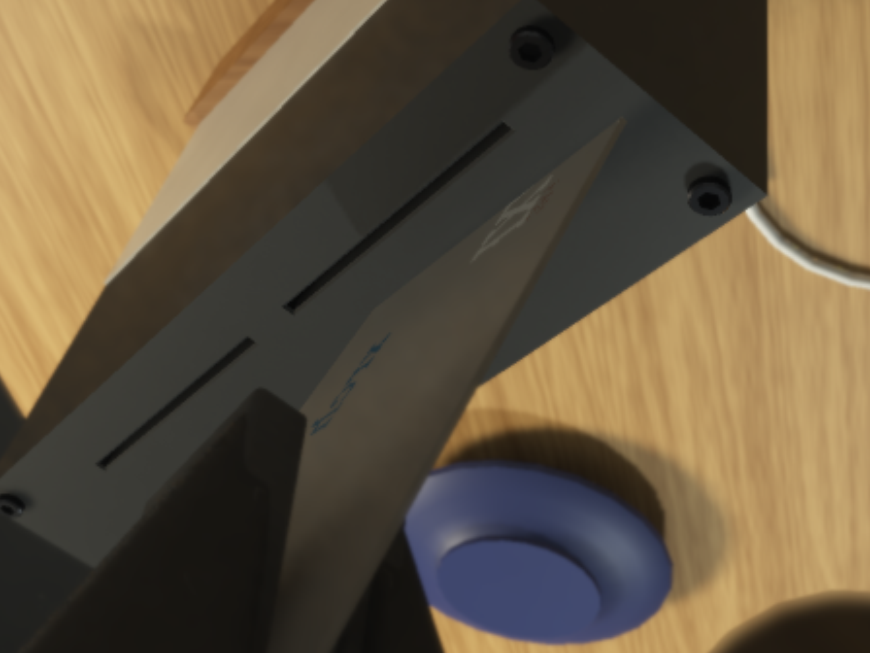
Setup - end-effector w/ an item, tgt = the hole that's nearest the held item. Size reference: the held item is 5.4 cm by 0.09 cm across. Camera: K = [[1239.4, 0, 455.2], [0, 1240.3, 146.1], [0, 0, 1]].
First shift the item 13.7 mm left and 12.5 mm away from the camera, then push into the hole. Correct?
Not yet. Swing the item's rear end 11.6 deg right and 5.3 deg away from the camera, pivoting on its tip. Then make that move, and push it straight in.
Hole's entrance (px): [388, 226]
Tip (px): [489, 223]
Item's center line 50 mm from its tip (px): [330, 462]
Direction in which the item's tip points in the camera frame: [0.36, -0.46, 0.81]
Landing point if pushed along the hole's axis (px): [497, 194]
